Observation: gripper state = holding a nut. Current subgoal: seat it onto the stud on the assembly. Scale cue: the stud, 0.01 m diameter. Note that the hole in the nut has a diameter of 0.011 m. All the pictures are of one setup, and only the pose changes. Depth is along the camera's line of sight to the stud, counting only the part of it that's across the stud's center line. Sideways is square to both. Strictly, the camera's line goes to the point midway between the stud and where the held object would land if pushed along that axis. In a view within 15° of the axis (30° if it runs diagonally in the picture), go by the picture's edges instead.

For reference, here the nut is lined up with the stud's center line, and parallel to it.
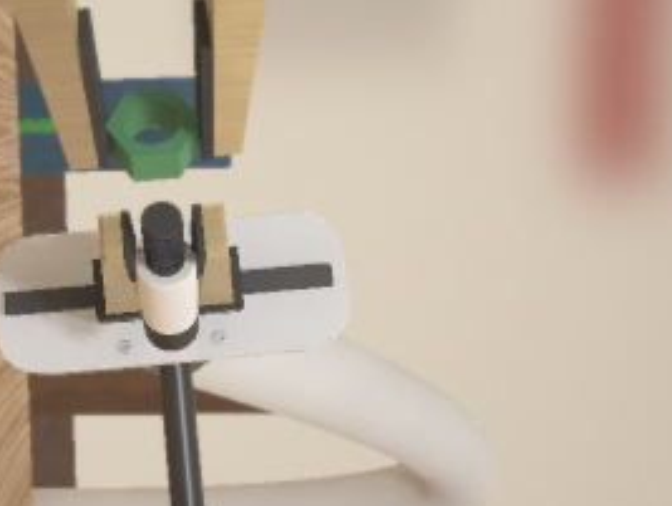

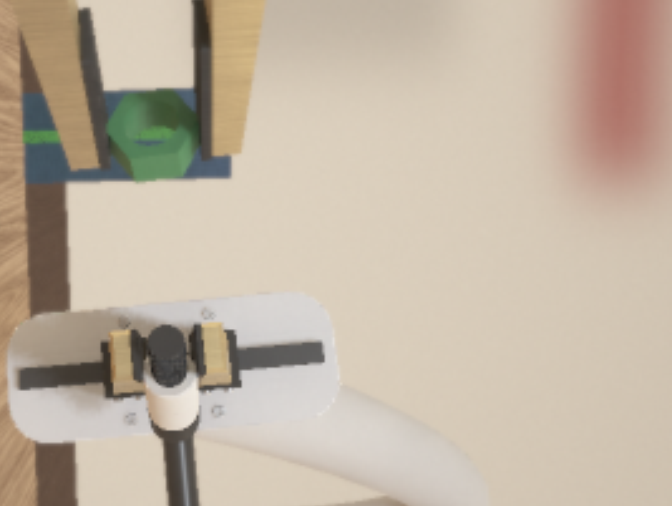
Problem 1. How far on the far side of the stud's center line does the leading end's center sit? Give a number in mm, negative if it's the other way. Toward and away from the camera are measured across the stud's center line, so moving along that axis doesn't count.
13.6

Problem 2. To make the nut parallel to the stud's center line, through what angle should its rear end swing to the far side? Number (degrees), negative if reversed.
0.9
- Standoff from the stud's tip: 62.7 mm

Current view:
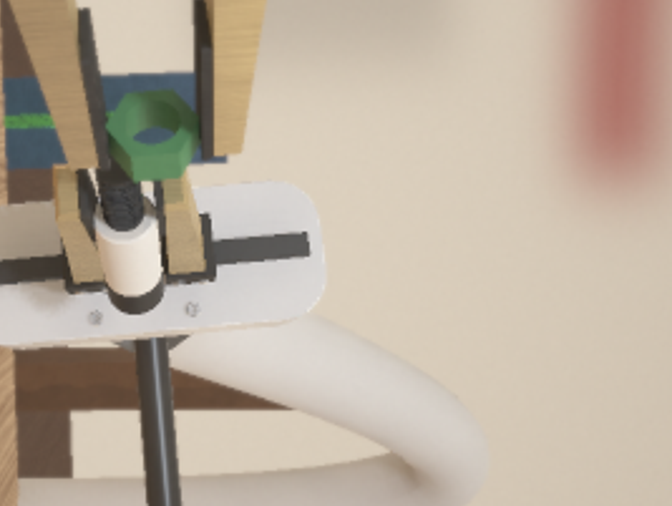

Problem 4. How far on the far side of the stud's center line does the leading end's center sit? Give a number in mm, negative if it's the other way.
-5.3

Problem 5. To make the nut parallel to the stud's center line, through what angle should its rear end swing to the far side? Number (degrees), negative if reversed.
-0.1
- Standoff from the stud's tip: 11.7 mm

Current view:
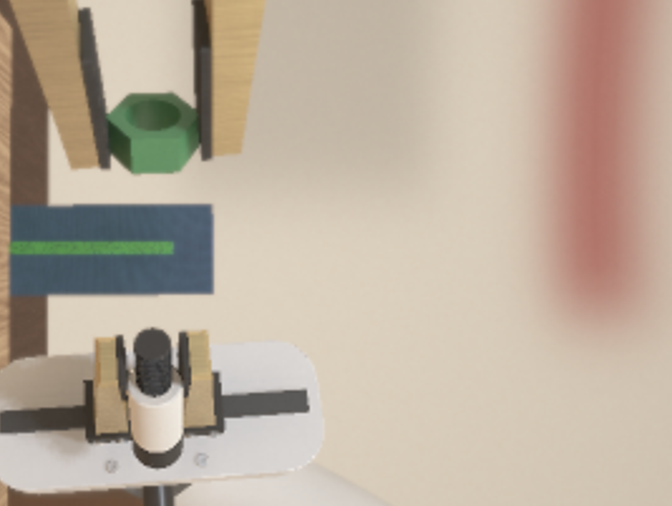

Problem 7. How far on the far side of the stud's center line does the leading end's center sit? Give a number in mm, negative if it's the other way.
3.5

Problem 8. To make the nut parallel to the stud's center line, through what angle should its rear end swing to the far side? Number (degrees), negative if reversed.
-8.4
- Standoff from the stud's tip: 65.0 mm

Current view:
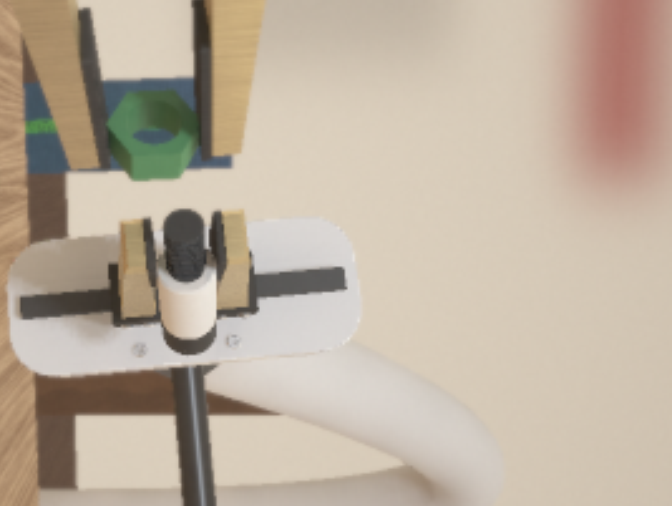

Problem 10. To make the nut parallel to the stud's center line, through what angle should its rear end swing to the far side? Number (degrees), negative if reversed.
0.1
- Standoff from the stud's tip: 29.5 mm

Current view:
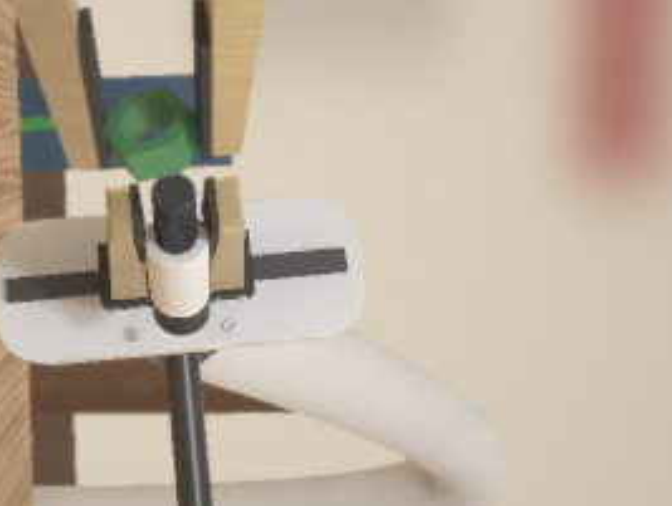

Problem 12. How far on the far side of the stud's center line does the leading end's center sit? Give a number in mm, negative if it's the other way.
1.2

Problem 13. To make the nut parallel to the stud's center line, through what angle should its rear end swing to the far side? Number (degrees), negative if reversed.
-5.7
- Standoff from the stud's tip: 13.5 mm

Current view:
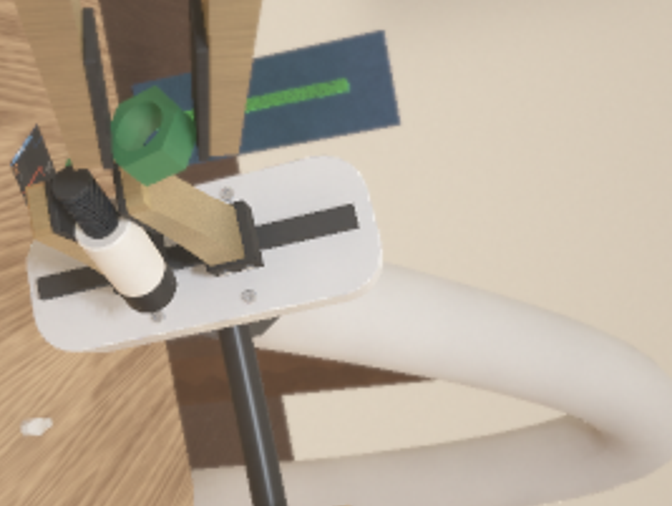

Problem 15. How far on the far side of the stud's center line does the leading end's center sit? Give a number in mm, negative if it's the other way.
-18.3
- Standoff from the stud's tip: 14.0 mm

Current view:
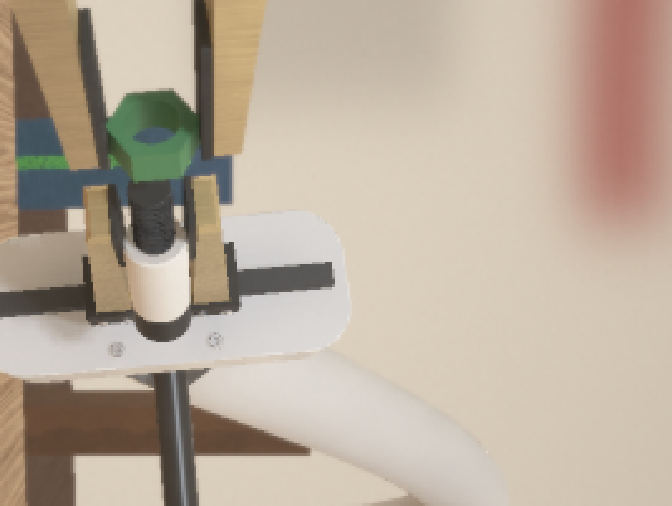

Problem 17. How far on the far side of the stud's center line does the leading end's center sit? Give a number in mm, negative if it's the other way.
0.0

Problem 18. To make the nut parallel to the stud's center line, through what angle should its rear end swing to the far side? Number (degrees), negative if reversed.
2.8
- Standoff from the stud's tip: 12.7 mm
